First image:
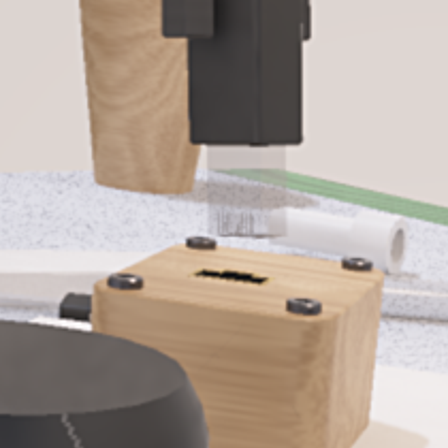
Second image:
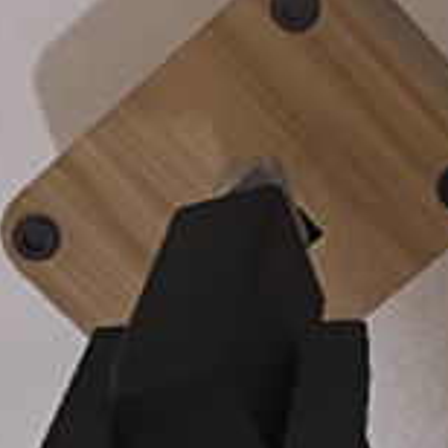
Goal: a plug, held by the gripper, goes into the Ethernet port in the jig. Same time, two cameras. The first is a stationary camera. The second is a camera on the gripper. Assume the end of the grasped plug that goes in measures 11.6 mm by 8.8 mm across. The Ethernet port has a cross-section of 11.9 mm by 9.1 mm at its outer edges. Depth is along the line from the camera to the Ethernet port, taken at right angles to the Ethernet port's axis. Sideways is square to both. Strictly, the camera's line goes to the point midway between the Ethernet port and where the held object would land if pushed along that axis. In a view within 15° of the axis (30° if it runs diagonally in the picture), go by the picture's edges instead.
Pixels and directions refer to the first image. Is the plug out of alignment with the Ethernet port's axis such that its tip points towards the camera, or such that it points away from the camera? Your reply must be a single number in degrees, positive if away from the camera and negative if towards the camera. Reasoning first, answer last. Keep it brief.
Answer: If it were straight, the plug would be seen about 81° from end-on
It's seen about 86° from end-on
Its rear end leans 86 - 81 = 5° away from the camera, so its tip points towards the camera
So: -5
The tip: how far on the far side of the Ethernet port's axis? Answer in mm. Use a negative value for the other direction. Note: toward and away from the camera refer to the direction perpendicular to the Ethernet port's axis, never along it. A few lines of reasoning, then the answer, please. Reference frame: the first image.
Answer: The first image: tip at x=247, y=236, Ethernet port at x=231, y=276
The second image: tip at x=266, y=200, Ethernet port at x=271, y=216
Let g be the gap along the axis, d the offset away from the first image's camera, and s the offset to the right in the first image
s ≈ 2.1 mm
In the first image it looks 7.0 mm out along the axis: 0.98 g + 0.19 d = 7.0
In the second image it looks -1.5 mm out along the axis: 0.34 g + 0.93 d - 0.15 s = -1.5
Solving: g = 8.0 mm, d = -4.2 mm
So: -4.2
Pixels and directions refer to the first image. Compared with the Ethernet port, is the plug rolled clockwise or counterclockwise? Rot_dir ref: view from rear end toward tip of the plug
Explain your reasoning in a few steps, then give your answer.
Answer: Across its tip, its midline runs from x=221, y=234 to x=274, y=237
Matched to the Ethernet port, that would run from x=214, y=235 to x=281, y=236
So it's rolled about 25° clockwise
So: Clockwise
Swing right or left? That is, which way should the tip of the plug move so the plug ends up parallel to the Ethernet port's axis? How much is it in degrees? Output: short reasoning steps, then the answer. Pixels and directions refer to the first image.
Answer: Tip at x=247, y=236
30 mm back along its center line: x=244, y=53
If it were straight, that would be at x=262, y=54
The difference has a component of 17.8 px left
At about 6.15 px/mm, that's 17.8 / 6.15 = 2.9 mm
Its rear end leans asin(2.9 / 30) = 6° that way, so its tip points right
So: Left, 6 deg
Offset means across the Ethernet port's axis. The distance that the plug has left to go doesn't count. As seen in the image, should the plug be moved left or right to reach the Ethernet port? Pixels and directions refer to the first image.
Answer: Left
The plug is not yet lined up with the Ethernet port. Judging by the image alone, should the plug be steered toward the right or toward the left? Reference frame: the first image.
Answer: Toward the left
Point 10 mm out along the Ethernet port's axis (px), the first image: x=236, y=218
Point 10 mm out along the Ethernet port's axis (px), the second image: x=259, y=243
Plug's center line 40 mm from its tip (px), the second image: x=217, y=385
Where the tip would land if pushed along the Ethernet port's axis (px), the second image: x=275, y=181
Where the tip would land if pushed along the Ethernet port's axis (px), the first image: x=243, y=282
